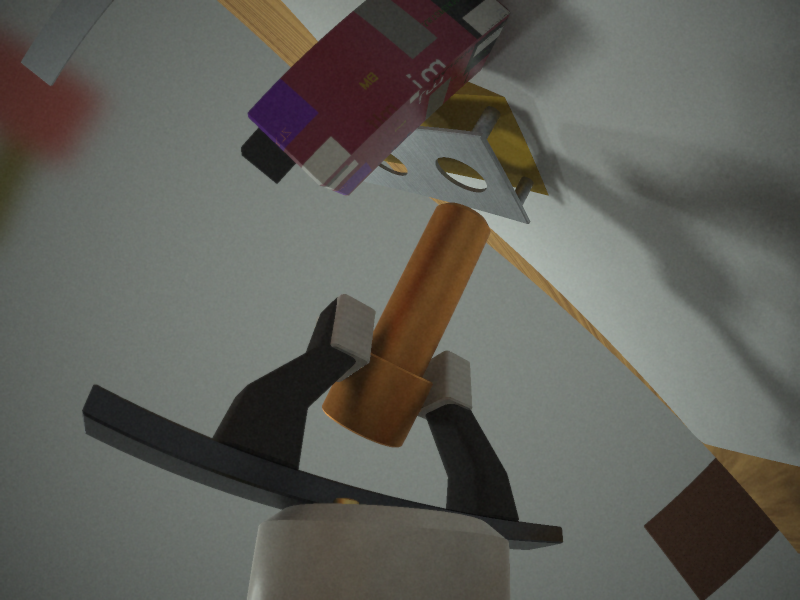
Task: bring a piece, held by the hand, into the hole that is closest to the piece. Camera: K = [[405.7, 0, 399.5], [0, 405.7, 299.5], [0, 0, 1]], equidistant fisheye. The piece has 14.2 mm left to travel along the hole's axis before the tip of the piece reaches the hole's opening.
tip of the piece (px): (465, 216)
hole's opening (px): (460, 175)
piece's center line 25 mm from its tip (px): (430, 287)
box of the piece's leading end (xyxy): [443, 202, 487, 228]
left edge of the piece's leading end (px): (443, 205)
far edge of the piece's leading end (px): (460, 223)
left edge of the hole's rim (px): (435, 161)
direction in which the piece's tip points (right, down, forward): [0.44, -0.89, 0.13]
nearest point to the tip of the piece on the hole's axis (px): (440, 209)
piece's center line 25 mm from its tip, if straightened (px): (425, 286)
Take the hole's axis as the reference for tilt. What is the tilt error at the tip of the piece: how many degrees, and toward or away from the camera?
4° away from the camera
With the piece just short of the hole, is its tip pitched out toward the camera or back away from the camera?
Back away from the camera
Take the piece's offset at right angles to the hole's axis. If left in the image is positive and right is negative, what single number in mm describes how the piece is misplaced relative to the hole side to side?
-7.6 mm
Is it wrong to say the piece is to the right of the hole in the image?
No
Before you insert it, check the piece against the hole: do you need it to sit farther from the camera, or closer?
Farther
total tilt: 5°
